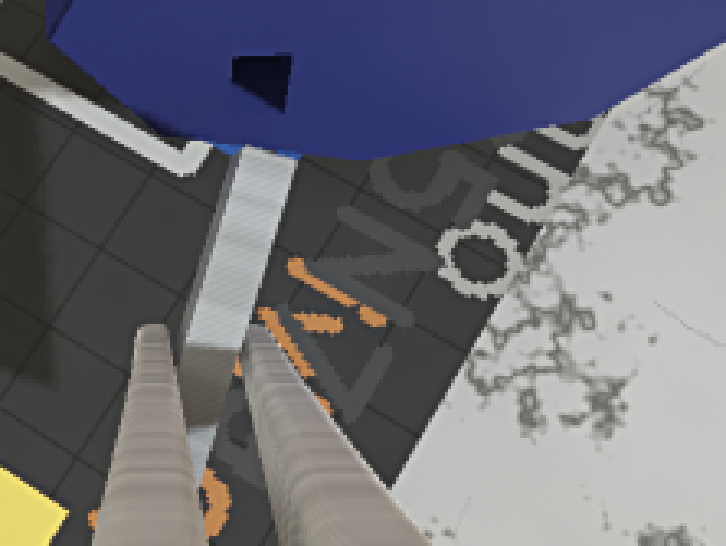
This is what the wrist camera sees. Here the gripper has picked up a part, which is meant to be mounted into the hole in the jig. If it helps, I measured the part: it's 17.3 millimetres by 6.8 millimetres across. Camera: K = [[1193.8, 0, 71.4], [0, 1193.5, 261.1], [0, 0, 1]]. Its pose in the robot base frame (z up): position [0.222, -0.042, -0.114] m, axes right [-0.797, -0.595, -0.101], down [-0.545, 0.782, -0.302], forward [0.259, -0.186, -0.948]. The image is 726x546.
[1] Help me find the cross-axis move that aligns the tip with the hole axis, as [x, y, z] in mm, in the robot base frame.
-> [0.0, 0.0, 0.0]
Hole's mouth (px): (259, 86)
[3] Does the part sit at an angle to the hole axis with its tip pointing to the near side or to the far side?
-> Near side
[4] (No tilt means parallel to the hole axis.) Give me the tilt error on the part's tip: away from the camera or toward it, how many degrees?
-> Toward the camera, 17°
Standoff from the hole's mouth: 10 mm
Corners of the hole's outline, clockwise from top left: (232, 56), (293, 53), (283, 114), (229, 116)
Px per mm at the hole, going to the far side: 3.3
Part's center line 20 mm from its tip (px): (219, 301)
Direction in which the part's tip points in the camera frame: [0.28, -0.96, -0.04]
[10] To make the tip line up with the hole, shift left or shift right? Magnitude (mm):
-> 0 mm
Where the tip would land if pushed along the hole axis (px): (259, 86)
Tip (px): (263, 156)
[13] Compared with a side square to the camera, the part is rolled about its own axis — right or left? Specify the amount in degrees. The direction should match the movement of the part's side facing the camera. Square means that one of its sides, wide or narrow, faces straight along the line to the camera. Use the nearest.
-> 5° right
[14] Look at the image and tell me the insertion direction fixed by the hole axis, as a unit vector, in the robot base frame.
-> [0.60, -0.80, 0.00]
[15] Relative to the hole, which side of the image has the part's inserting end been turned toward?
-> Right
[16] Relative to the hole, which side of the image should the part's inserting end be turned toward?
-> Left
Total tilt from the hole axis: 26°
